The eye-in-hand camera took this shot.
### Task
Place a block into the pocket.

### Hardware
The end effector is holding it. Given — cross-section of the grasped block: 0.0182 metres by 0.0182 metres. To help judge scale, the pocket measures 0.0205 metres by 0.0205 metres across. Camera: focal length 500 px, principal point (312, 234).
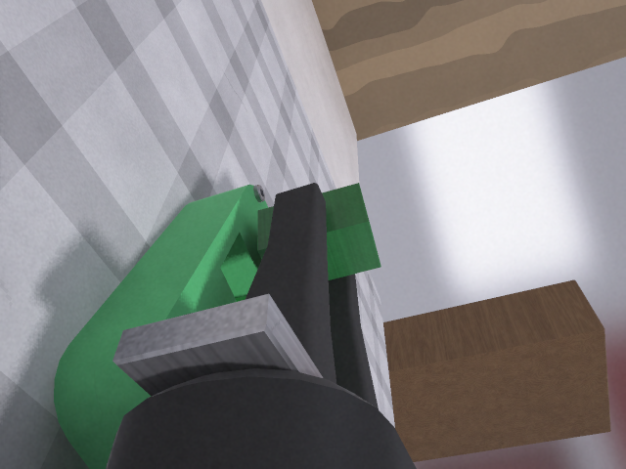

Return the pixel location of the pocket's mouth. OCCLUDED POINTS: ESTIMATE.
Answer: (245, 280)
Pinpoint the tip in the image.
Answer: (267, 251)
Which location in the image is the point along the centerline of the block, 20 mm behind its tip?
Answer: (331, 234)
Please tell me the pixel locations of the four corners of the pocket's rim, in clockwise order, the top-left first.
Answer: (239, 231), (266, 290), (251, 332), (220, 267)
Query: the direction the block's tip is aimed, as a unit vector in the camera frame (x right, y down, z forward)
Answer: [-0.96, 0.25, 0.11]
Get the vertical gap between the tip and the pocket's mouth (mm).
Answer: 3.3
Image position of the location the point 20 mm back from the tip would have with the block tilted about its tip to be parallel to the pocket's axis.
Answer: (330, 234)
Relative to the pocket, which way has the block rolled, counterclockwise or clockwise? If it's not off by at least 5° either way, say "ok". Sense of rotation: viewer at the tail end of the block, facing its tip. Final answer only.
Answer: Counterclockwise
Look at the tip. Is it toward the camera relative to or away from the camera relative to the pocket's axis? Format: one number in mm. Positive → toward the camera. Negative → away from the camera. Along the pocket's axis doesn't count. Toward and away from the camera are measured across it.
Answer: -14.7
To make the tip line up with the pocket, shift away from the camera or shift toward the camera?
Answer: Toward
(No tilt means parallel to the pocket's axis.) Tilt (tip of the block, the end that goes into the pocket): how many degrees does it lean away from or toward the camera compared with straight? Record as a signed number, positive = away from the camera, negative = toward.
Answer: -7°
